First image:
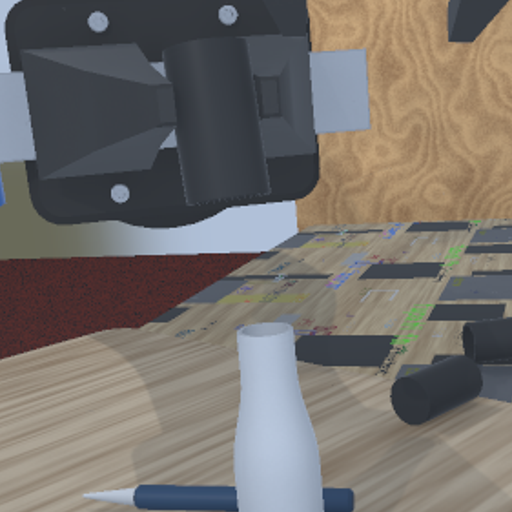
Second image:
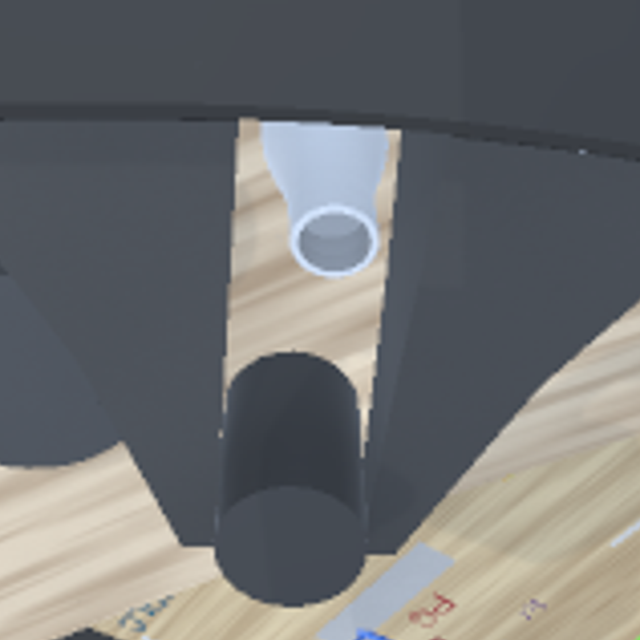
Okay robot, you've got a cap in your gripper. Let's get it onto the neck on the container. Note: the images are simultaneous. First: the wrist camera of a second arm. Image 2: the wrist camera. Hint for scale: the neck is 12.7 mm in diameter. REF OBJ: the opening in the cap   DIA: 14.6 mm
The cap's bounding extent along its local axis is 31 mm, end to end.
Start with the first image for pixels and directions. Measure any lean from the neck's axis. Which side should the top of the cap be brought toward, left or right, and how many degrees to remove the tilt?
Right, 3°

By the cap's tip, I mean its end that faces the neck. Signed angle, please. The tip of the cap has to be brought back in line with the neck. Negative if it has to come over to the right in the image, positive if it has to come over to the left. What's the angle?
3°

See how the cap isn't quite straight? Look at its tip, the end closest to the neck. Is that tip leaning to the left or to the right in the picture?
Right

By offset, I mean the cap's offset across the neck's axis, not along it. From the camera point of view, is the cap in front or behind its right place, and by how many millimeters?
In front, 7.8 mm

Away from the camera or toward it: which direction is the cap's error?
Toward the camera.

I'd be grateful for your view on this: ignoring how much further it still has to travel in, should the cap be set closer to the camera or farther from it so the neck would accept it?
farther

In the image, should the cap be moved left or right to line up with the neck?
Right

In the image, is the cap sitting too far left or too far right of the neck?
Left

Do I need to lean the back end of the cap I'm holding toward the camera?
Yes.

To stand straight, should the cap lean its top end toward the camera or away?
toward
